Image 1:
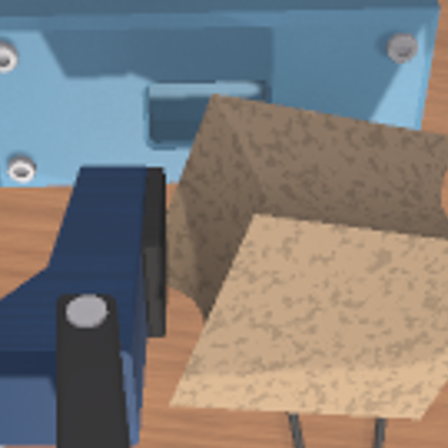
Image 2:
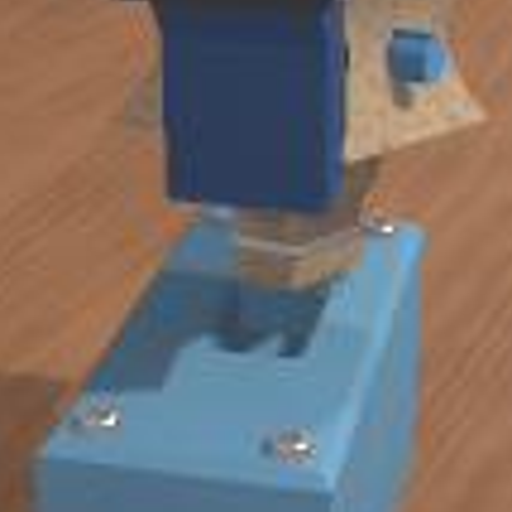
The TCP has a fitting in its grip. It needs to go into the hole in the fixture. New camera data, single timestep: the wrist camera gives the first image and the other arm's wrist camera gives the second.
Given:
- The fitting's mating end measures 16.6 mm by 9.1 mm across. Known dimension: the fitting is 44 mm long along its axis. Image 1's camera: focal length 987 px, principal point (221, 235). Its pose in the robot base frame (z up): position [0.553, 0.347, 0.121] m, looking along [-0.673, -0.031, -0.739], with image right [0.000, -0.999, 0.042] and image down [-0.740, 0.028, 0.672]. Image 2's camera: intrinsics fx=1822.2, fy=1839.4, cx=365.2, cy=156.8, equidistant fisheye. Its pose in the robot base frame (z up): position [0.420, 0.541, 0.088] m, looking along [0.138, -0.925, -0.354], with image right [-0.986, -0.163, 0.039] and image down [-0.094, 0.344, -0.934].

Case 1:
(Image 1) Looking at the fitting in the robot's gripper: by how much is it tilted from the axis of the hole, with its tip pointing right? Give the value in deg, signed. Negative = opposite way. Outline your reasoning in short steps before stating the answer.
Tip at (267, 130)
30 mm back along its center line: (319, 258)
If it were straight, that would be at (284, 261)
The difference has a component of 35.1 px right
At about 7.25 px/mm, that's 35.1 / 7.25 = 4.8 mm
Its rear end leans asin(4.8 / 30) = 9° that way, so its tip points left
Answer: -9
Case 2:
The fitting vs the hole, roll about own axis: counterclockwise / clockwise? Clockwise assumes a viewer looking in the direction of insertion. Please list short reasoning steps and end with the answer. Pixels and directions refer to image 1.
Across its tip, its midline runs from (222, 123) to (311, 138)
Matched to the hole, that would run from (219, 136) to (315, 124)
So it's rolled about 19° clockwise
Answer: clockwise
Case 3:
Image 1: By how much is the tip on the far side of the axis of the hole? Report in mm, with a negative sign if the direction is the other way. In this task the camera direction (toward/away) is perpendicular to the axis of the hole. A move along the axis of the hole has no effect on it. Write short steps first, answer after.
Image 1: tip at (267, 130), hole at (207, 116)
Image 2: tip at (296, 272), hole at (266, 316)
Let g be the gap along the axis, d the offset away from image 1's camera, and s the offset to the right in image 1
s ≈ 9.4 mm
In image 1 it looks 2.8 mm out along the axis: 0.58 g + 0.81 d - 0.04 s = 2.8
In image 2 it looks 5.7 mm out along the axis: 0.9 g - 0.05 d + 0.43 s = 5.7
Solving: g = 2.0 mm, d = 2.5 mm
Answer: +2.5
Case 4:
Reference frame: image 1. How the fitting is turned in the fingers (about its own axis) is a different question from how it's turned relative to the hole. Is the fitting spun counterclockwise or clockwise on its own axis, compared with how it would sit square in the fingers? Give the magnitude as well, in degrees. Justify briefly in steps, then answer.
Across its tip, its midline runs from (222, 123) to (311, 138)
Square in the fingers, that would run from (219, 136) to (315, 124)
So it's rolled about 19° clockwise
Answer: clockwise, 19 deg
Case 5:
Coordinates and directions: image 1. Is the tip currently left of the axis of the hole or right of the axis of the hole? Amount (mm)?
right, 9.4 mm
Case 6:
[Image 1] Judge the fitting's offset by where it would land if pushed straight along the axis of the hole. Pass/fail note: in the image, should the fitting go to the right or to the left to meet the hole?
To the left
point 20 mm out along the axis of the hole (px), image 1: (211, 196)
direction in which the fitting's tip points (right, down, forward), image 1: [-0.20, -0.66, 0.72]
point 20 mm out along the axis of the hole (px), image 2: (269, 162)
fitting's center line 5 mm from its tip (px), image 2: (298, 233)
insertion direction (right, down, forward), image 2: [-0.04, 0.93, 0.35]
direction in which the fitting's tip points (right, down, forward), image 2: [-0.07, 0.98, 0.20]
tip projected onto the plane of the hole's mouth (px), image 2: (295, 285)
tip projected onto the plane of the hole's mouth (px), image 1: (266, 123)
